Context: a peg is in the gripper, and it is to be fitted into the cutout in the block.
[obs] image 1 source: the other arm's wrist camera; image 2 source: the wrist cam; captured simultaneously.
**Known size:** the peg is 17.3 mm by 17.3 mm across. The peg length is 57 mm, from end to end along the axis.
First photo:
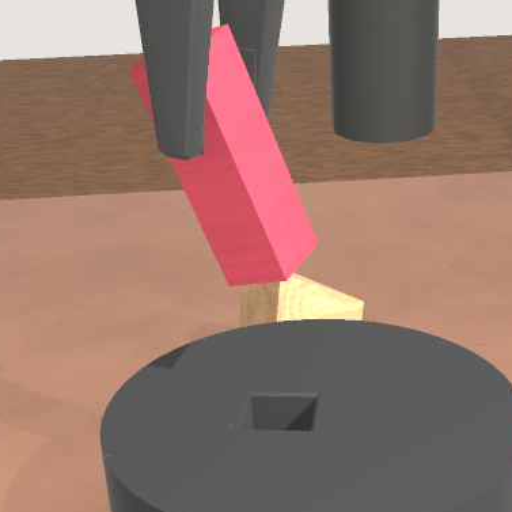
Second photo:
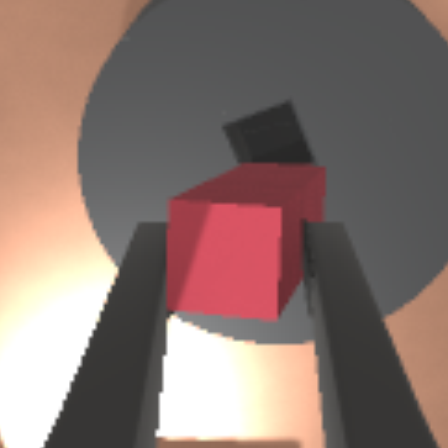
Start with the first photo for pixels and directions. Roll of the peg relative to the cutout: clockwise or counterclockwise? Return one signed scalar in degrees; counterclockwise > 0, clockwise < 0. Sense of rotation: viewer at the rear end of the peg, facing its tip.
-22
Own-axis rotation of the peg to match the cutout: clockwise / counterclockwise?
Counterclockwise
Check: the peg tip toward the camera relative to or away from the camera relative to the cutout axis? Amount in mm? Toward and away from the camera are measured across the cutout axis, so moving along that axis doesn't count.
Away, 3 mm
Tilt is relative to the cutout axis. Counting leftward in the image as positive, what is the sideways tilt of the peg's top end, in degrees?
19°
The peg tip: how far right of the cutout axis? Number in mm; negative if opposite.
0
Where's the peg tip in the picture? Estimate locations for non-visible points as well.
(273, 264)
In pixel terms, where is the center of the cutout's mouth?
(279, 410)
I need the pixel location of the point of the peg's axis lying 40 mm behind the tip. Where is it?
(208, 117)
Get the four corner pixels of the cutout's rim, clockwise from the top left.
(251, 393), (316, 394), (310, 429), (241, 427)
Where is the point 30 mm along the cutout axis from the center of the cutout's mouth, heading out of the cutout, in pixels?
(274, 306)
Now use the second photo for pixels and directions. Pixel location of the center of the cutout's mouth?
(270, 144)
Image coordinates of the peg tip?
(284, 204)
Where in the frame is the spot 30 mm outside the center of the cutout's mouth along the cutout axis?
(270, 190)
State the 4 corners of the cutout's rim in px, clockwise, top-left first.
(225, 126), (289, 102), (313, 162), (251, 185)
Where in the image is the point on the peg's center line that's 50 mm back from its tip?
(232, 250)
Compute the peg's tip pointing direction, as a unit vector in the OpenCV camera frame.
[0.21, -0.02, 0.98]
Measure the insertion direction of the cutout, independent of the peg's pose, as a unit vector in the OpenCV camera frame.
[0.03, -0.29, 0.96]
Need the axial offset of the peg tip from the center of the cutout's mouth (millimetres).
40 mm
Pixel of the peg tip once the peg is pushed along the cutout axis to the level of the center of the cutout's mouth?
(281, 140)
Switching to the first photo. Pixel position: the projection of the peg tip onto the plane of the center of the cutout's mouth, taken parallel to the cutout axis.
(281, 404)
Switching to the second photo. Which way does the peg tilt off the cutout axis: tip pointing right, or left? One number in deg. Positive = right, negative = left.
+10
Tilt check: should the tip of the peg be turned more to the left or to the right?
left
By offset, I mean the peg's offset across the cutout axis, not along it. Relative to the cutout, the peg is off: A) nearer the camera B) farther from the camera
A
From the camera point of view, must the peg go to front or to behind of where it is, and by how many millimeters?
To behind, 1 mm
